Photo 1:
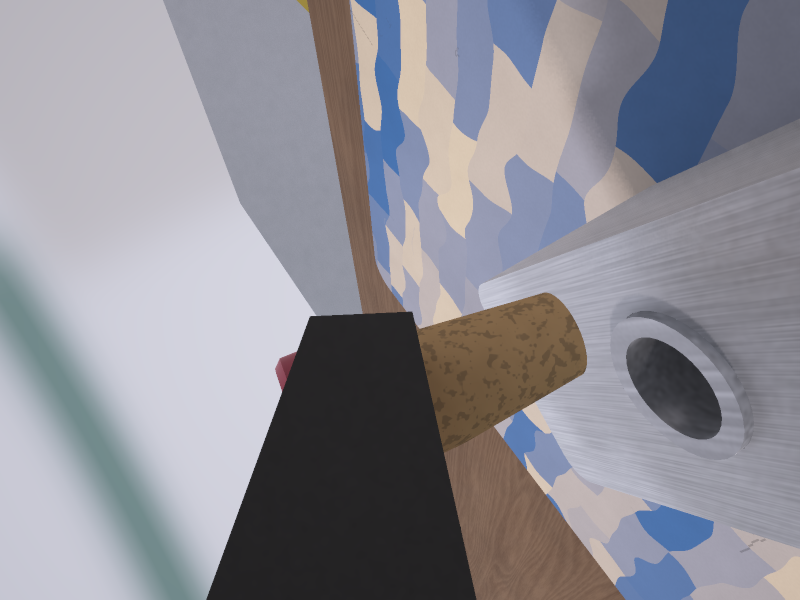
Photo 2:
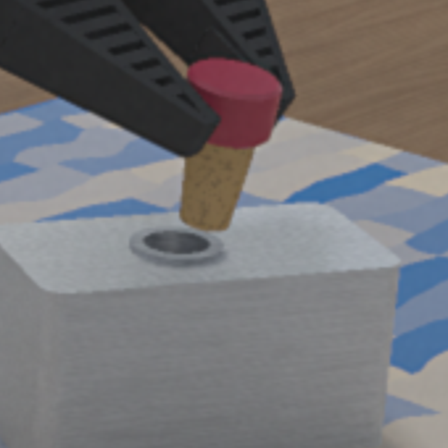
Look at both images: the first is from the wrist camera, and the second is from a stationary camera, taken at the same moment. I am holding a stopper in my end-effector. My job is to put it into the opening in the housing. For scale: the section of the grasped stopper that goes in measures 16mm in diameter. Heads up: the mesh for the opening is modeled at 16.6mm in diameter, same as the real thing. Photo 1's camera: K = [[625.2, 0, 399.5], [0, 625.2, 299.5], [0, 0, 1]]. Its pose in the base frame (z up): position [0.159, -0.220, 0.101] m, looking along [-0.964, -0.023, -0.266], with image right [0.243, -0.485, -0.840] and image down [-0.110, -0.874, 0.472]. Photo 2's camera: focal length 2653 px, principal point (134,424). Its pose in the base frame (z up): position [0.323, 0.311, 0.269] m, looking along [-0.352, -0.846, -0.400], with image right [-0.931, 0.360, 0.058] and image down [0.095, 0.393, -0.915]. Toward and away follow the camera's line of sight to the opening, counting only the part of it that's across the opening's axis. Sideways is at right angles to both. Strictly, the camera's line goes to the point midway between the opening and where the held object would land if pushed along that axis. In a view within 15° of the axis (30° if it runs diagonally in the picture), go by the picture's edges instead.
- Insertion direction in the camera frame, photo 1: [0.84, -0.47, 0.27]
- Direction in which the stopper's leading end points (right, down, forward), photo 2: [-0.18, 0.86, 0.48]
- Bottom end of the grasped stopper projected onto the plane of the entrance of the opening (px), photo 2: (201,262)
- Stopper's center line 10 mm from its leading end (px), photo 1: (496,361)
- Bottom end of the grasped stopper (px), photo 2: (204,220)
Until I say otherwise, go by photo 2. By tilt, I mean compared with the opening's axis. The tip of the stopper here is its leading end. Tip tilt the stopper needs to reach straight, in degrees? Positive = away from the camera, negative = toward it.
-5.3°
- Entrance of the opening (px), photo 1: (670,388)
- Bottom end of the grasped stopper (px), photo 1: (560,334)
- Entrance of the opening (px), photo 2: (176,242)
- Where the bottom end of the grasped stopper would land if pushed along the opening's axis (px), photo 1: (619,297)
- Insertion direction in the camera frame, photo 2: [-0.06, 0.91, 0.40]
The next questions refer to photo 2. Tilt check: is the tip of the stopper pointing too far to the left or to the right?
left
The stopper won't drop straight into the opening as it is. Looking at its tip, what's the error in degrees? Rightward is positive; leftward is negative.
-7.2°
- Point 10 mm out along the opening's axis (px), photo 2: (179,203)
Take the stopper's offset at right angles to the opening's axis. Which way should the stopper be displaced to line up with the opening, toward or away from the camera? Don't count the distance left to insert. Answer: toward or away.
away
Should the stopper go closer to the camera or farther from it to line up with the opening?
Farther
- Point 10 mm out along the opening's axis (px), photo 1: (617,425)
